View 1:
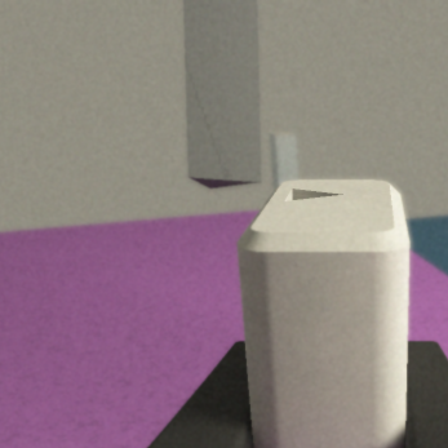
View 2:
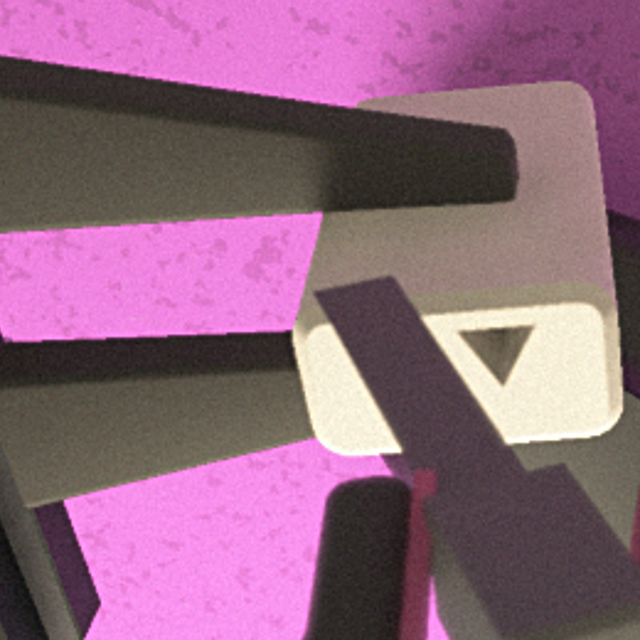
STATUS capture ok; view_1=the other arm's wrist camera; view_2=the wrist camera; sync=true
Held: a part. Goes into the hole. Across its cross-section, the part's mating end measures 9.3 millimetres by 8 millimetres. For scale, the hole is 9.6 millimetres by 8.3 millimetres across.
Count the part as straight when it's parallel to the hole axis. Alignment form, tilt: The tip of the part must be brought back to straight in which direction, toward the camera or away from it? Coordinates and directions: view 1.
The tip must be brought back 19° away from the camera.
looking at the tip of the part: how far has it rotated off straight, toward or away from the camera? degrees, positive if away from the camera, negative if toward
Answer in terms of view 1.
-19°
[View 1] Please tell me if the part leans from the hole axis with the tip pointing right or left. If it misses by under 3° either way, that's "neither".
neither
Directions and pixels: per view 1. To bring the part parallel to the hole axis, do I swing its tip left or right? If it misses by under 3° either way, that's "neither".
neither
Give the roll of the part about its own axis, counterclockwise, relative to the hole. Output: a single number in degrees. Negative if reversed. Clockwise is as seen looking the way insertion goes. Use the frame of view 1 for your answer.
-2
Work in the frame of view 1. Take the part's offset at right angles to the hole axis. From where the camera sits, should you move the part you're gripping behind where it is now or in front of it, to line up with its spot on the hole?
Behind
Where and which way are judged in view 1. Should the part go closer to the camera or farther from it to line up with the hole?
Farther
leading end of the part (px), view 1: (220, 183)
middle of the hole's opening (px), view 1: (306, 194)
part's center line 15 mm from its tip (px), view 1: (217, 63)
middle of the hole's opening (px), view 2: (498, 348)
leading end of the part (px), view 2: (355, 305)
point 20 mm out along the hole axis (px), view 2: (496, 440)
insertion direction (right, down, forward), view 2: [-0.03, -0.62, 0.79]
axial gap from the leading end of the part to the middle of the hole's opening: 4 mm
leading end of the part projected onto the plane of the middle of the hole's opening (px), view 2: (359, 286)
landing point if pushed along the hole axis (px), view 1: (223, 217)
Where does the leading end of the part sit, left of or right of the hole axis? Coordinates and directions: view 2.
left
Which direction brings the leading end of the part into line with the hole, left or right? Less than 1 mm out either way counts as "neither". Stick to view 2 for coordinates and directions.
right
